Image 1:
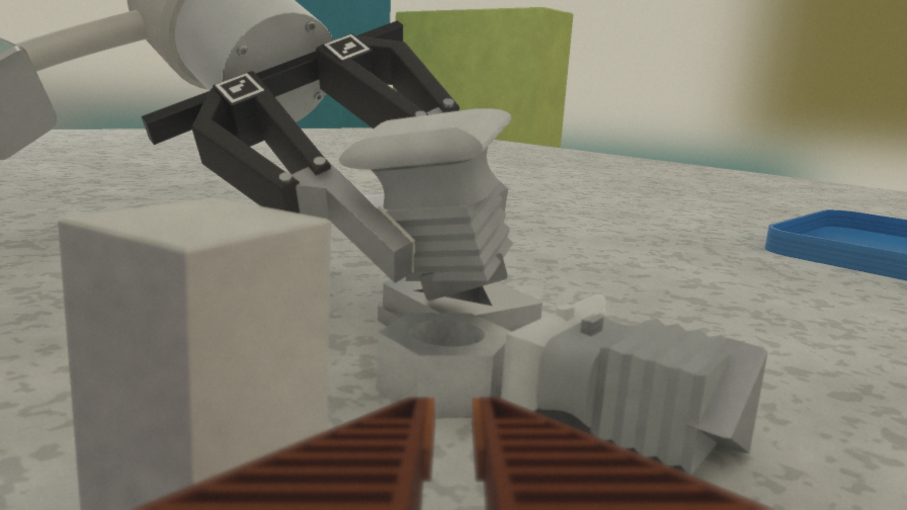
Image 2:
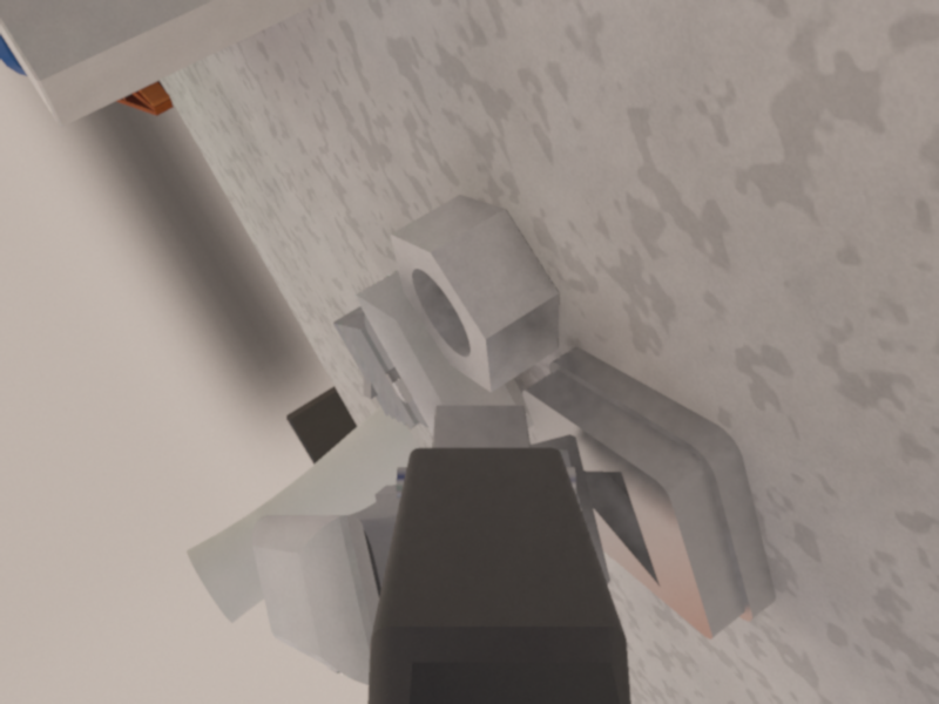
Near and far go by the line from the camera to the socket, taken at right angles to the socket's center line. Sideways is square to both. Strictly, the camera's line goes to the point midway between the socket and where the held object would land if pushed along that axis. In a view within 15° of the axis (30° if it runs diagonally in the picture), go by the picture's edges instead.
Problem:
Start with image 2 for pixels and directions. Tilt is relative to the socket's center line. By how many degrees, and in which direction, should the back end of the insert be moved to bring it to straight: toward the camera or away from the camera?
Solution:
16°, away from the camera
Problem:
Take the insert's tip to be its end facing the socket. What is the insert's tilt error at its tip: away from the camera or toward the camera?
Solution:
The tip is off by 16° away from the camera.
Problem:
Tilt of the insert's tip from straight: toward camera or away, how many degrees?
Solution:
Away, 16°
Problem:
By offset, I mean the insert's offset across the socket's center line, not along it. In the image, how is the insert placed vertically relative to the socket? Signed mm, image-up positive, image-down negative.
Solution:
+5.5 mm
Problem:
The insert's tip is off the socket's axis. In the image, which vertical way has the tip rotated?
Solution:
Down
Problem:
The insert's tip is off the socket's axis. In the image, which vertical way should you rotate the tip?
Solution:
Up
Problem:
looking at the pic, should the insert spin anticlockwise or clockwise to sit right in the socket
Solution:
clockwise
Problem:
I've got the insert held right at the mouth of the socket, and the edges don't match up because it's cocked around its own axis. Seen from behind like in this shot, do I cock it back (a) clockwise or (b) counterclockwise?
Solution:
a
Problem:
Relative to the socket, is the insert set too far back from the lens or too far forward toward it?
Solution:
Too far back from the lens, 1.9 mm.
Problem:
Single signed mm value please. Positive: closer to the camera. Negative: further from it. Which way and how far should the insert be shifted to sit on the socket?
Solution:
1.9
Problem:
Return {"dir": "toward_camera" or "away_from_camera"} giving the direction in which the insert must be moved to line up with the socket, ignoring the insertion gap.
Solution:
{"dir": "toward_camera"}
